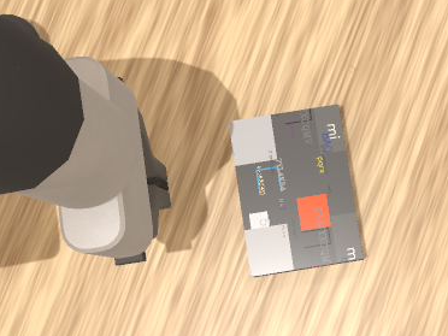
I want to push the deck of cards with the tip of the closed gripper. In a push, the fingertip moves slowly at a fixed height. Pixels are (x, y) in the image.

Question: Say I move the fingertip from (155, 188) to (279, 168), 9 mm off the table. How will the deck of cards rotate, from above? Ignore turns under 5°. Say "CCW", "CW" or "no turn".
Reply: CW
